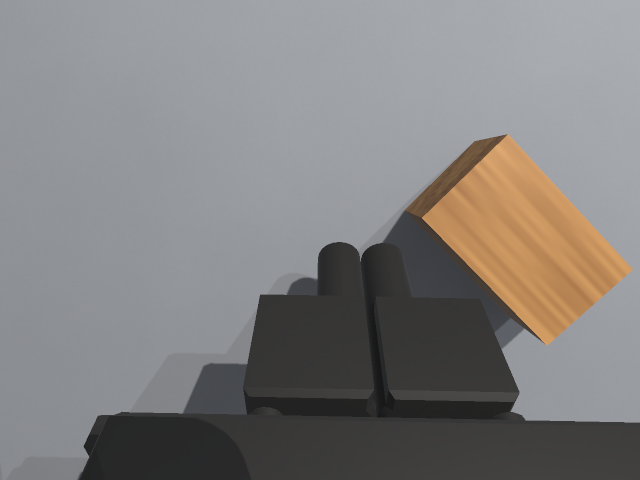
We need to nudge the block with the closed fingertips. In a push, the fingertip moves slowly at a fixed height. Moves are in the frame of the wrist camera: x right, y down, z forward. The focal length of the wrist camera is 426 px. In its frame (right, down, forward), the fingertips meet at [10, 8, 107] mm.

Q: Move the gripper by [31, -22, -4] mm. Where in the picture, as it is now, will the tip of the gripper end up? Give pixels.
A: [489, 180]

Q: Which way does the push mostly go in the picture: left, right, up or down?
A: right

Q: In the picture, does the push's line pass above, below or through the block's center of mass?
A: Above it

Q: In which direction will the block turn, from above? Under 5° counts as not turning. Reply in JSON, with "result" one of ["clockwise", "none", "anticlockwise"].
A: {"result": "clockwise"}

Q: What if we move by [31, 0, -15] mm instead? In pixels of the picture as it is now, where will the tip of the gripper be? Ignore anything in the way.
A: [509, 276]
